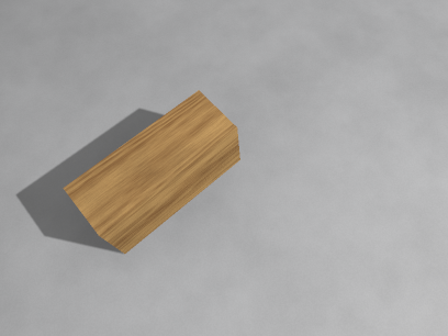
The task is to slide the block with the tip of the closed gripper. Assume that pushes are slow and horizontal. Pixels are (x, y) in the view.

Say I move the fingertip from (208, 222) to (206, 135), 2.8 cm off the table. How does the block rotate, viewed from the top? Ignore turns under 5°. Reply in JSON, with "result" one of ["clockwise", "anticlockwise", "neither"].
{"result": "anticlockwise"}

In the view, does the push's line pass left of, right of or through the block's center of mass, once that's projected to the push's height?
Right of it

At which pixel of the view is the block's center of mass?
(161, 172)
